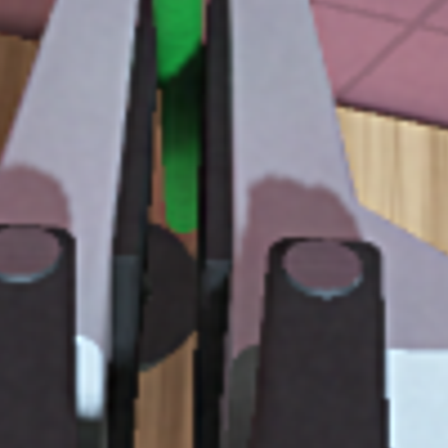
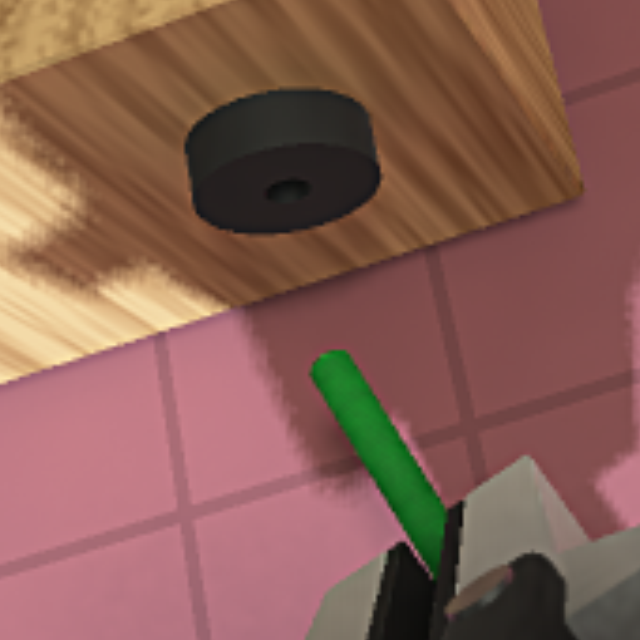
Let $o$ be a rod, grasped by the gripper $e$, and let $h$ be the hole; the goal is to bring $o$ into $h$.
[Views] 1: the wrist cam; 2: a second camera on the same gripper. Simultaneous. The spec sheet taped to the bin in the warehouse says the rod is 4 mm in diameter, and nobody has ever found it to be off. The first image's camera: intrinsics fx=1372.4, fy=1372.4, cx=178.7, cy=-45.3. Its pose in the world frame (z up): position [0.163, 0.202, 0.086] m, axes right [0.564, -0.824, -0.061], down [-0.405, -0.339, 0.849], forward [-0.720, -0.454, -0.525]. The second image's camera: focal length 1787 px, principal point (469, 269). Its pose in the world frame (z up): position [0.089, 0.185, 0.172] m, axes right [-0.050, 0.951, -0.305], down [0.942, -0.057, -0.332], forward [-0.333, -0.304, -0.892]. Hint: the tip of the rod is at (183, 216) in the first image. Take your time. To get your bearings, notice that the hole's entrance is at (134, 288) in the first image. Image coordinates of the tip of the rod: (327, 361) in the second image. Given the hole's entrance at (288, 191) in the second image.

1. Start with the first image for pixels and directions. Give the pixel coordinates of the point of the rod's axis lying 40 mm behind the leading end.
(179, 44)
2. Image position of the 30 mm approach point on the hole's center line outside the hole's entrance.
(227, 202)
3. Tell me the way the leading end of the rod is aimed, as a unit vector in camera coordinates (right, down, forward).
[0.01, 0.52, 0.85]
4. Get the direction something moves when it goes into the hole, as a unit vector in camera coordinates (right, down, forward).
[-0.33, 0.48, 0.81]
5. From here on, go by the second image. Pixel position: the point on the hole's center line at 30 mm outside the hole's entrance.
(343, 504)
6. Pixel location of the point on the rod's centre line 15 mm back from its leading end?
(409, 494)
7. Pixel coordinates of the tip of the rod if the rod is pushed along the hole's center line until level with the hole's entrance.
(299, 206)
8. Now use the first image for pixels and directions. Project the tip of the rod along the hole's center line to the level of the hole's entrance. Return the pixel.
(139, 259)
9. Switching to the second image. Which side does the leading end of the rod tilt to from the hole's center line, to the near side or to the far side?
Far side
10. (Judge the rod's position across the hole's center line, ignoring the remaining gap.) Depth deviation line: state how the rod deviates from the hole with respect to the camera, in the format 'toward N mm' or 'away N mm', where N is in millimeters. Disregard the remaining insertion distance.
away 3.4 mm
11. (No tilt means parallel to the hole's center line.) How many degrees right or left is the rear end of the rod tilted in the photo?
19° right.
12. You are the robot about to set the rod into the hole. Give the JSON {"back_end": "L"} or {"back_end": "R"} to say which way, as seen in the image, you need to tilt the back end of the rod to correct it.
{"back_end": "L"}
